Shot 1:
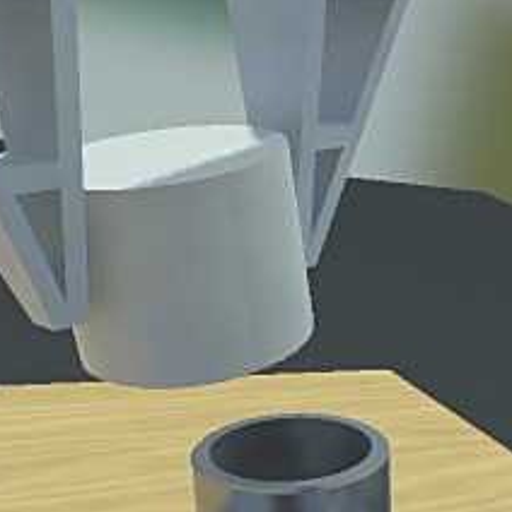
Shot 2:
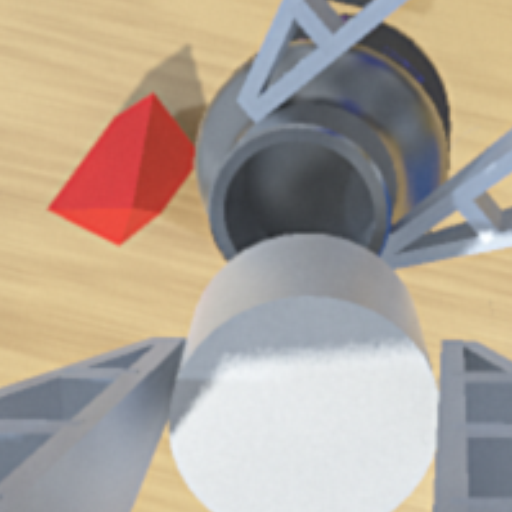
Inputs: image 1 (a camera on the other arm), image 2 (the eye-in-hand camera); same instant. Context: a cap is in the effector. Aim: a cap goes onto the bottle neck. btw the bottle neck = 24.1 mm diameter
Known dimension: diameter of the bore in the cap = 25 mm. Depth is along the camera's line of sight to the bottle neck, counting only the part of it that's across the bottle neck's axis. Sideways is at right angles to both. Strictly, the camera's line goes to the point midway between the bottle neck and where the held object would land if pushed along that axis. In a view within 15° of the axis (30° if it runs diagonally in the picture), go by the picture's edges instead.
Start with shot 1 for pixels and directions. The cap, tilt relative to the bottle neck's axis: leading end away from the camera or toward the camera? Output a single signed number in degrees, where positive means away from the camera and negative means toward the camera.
5
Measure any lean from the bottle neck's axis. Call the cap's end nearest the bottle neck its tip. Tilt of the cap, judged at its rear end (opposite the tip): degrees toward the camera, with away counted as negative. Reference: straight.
5°
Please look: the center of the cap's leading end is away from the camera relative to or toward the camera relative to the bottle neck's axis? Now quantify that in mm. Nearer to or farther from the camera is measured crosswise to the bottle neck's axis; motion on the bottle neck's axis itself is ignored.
8.7 mm away
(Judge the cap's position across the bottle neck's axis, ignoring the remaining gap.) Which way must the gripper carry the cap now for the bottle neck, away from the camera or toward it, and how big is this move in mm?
Toward the camera, 8.7 mm.
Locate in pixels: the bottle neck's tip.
(291, 447)
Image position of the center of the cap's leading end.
(199, 339)
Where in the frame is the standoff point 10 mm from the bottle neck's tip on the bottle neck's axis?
(286, 369)
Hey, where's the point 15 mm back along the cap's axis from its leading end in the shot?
(175, 220)
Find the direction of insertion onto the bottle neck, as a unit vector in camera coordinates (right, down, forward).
[0.00, 0.91, 0.41]
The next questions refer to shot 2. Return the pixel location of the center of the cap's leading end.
(307, 341)
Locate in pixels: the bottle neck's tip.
(299, 214)
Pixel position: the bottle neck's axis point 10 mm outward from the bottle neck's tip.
(288, 237)
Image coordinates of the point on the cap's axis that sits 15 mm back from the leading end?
(307, 392)
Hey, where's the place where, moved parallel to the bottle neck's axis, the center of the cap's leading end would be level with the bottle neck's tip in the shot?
(318, 308)
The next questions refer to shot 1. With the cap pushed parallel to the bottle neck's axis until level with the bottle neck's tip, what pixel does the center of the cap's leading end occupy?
(207, 426)
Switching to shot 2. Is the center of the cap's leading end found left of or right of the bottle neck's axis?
right
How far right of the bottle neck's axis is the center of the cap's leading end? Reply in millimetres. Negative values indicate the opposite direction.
7.0
